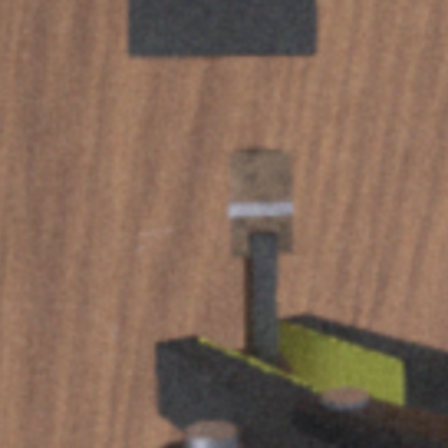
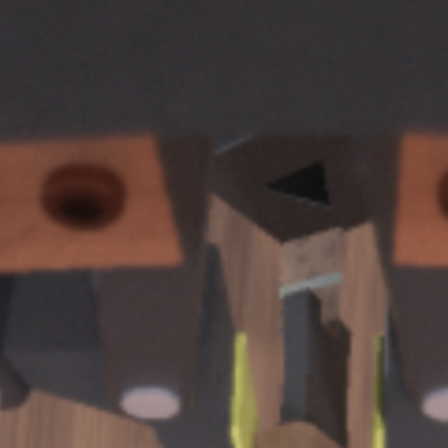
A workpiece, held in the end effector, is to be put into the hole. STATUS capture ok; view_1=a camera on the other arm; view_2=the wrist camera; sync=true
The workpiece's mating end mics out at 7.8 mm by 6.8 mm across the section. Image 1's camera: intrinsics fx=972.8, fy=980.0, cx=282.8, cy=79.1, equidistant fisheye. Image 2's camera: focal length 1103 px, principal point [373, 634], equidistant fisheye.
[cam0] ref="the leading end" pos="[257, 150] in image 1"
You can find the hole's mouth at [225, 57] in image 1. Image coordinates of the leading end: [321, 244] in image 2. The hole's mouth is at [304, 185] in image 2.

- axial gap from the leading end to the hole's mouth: 11.5 mm
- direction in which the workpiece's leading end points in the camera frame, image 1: [-0.01, -1.00, -0.02]
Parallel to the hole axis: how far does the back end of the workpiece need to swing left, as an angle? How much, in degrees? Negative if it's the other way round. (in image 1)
0.0
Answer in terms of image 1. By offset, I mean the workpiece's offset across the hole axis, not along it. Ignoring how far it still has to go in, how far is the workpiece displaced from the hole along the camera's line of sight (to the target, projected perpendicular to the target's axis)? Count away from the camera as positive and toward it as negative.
-1.3 mm
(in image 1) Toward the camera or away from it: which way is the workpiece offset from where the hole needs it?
Toward
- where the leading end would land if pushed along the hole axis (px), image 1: [256, 56]
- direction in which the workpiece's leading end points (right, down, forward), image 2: [0.01, -0.97, 0.26]
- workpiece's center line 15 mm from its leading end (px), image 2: [317, 353]
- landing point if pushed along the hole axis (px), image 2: [323, 170]
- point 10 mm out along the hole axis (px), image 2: [301, 249]
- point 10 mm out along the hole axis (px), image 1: [226, 137]
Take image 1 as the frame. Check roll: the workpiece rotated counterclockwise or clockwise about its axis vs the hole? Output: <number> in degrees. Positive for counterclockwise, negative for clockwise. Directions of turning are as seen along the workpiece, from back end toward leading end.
-8.4
